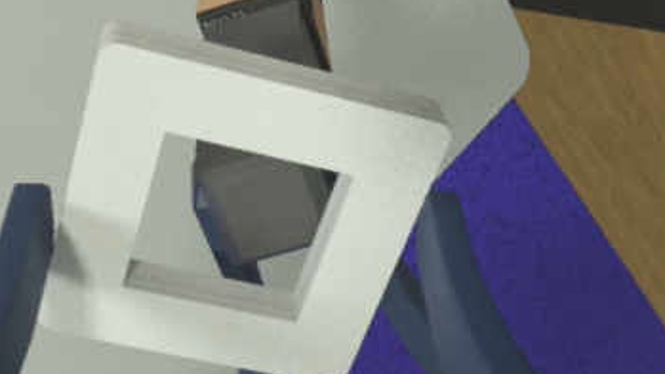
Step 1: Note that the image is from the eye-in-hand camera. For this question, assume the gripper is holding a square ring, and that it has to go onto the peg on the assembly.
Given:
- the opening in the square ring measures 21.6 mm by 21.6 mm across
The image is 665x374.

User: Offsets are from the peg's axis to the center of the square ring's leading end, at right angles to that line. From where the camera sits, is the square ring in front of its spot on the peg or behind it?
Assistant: in front
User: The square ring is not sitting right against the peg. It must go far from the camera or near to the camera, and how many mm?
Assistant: Far from the camera, by 3 mm.
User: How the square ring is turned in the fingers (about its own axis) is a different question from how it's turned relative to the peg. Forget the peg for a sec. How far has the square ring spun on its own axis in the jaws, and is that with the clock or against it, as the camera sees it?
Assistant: 15 degrees with the clock
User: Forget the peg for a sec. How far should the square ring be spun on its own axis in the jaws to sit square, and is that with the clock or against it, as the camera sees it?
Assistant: 15 degrees against the clock
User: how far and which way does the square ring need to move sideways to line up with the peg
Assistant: 4 mm right
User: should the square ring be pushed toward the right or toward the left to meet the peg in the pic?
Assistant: toward the right
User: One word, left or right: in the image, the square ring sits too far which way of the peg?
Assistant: left
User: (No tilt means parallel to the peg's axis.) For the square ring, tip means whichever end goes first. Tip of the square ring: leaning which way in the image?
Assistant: Left
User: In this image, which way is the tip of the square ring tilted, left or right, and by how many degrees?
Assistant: Left, 2 degrees
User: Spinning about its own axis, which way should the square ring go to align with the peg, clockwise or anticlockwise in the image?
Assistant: It should go anticlockwise.
